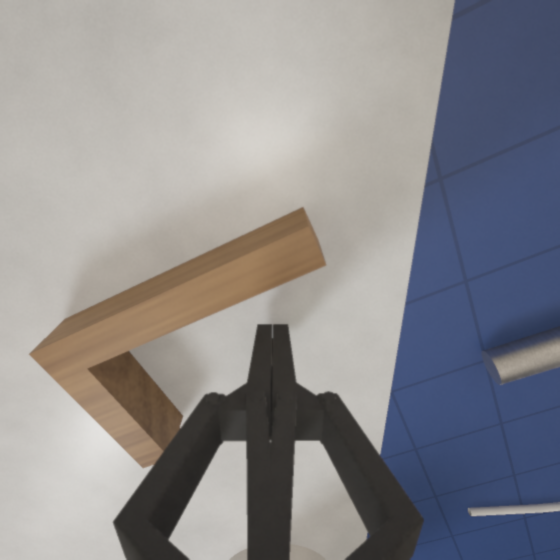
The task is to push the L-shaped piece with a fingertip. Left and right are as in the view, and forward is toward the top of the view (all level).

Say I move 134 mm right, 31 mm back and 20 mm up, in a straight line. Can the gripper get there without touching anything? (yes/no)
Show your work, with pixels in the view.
Path of the gripper's tip: [272, 337] to [553, 413]
Height above the table: 7 mm to 27 mm
Nothing is in the way.
Answer: yes
